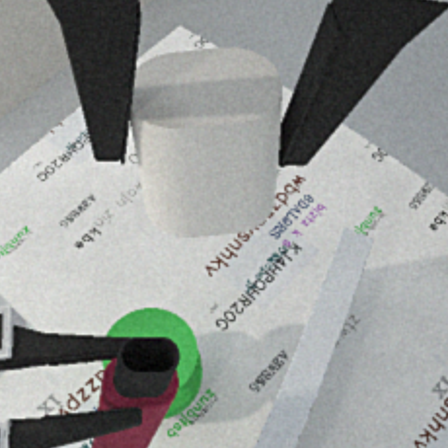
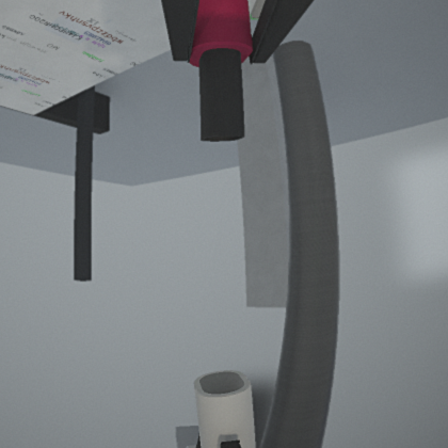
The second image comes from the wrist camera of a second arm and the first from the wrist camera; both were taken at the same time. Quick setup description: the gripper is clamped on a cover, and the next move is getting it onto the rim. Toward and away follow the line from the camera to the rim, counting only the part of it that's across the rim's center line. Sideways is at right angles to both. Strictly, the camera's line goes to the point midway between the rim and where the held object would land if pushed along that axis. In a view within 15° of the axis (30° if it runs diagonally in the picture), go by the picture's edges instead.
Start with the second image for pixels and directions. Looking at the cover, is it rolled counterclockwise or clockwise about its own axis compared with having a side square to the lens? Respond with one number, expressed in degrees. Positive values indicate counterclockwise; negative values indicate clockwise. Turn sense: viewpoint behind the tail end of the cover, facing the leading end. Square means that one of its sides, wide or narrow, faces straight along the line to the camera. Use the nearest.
-8
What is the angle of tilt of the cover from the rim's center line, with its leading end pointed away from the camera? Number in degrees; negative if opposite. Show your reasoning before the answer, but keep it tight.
Leading end at [221, 382]
20 mm back along its center line: [226, 436]
If it were straight, that would be at [217, 430]
The difference has a component of 6.2 px toward the camera
At about 1.87 px/mm, that's 6.2 / 1.87 = 3.3 mm
Its tail end leans asin(3.3 / 20) = 9° that way, so its leading end points away from the camera
Answer: 9
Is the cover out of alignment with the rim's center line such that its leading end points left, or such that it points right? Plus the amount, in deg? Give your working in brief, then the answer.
Leading end at [221, 382]
20 mm back along its center line: [226, 436]
If it were straight, that would be at [217, 430]
The difference has a component of 9.7 px right
At about 3.22 px/mm, that's 9.7 / 3.22 = 3.0 mm
Its tail end leans asin(3.0 / 20) = 9° that way, so its leading end points left
Answer: 9° left
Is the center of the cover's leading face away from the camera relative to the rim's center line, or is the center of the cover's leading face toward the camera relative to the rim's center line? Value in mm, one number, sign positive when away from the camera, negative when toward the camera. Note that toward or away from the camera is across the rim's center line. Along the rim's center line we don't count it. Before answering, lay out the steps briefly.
The second image: leading end at [221, 382], rim at [222, 138]
The first image: leading end at [209, 197], rim at [149, 355]
Let g be the gap along the axis, d the offset away from the second image's camera, and s the offset to the right in the second image
s ≈ 1.4 mm
In the second image it looks 71.9 mm out along the axis: 1.0 g + 0.09 d = 71.9
In the first image it looks 1.8 mm across the axis (right is positive): 0.85 d - 0.53 s = 1.8
Solving: g = 71.6 mm, d = 3.0 mm
Answer: 3.0
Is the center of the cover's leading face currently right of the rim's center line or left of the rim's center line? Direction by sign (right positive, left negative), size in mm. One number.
1.4
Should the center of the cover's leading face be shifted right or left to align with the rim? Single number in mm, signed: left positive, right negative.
1.4
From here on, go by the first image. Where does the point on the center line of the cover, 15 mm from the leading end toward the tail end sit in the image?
[206, 134]
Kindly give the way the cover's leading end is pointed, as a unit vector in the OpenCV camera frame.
[0.19, 0.51, 0.84]
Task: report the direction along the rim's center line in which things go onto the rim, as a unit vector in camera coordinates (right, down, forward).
[-0.01, 0.42, 0.91]
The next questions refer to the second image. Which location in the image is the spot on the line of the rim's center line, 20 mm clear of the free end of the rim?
[222, 215]
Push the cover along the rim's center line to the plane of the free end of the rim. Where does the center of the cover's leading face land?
[227, 139]
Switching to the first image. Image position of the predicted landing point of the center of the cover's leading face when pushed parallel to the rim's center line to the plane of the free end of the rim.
[158, 348]
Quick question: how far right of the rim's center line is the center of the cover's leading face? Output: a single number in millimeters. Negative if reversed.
1.7
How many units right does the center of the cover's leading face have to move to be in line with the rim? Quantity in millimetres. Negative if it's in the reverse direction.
-1.7
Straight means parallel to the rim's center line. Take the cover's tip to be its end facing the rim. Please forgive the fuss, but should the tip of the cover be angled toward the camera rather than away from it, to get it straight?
No
